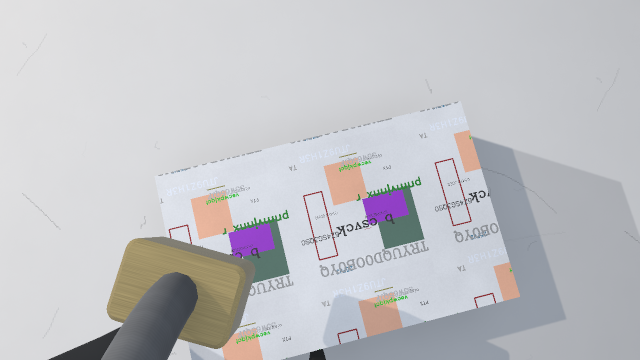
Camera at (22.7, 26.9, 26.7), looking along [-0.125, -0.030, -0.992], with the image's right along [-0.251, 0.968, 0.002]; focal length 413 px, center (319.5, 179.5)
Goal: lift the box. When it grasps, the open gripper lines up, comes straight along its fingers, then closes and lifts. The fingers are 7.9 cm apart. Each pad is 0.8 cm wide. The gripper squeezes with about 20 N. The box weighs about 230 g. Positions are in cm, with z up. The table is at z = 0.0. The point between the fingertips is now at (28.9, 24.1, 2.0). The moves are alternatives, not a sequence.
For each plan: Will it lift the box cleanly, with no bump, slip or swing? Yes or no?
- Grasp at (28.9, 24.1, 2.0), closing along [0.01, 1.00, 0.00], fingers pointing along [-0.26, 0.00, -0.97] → No
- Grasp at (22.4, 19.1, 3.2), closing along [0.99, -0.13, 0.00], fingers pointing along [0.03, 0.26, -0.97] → No
